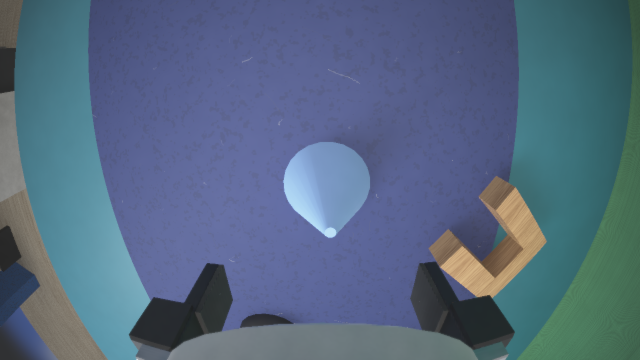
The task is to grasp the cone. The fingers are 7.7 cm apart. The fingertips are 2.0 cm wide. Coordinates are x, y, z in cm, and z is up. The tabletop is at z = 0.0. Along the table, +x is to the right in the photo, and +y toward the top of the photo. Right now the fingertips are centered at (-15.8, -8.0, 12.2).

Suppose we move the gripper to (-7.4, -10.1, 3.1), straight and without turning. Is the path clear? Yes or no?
No
